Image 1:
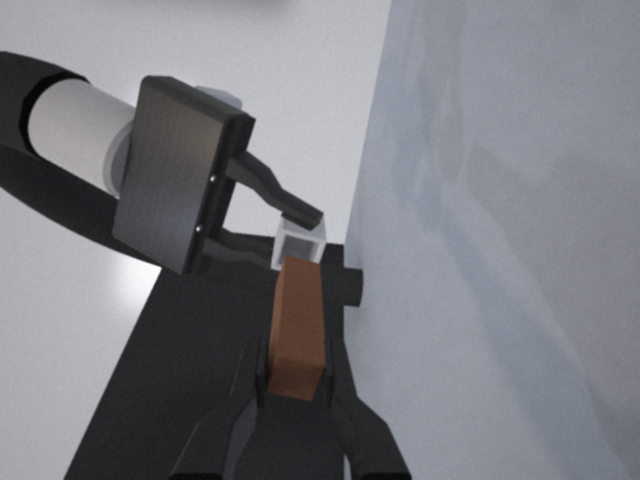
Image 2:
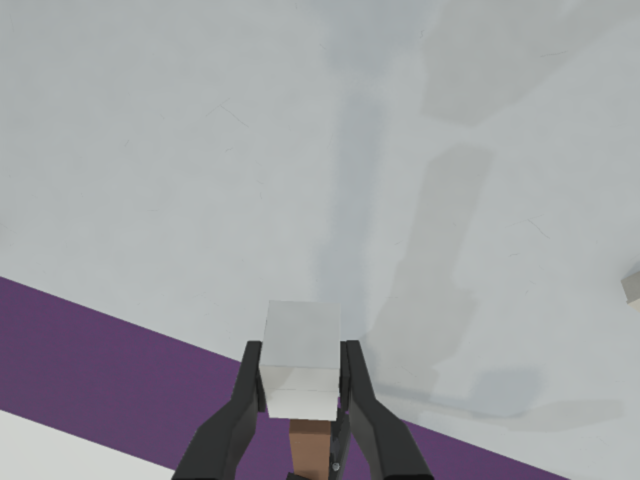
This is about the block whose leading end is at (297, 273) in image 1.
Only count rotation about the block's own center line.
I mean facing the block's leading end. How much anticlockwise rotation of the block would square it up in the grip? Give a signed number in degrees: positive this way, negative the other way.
-15

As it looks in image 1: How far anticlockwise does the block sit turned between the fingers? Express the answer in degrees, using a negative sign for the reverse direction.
-15

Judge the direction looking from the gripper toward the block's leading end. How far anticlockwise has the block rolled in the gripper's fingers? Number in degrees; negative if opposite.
-15

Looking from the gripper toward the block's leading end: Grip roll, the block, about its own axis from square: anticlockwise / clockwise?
Clockwise

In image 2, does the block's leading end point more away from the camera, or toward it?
Toward

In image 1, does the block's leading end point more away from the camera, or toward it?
Away
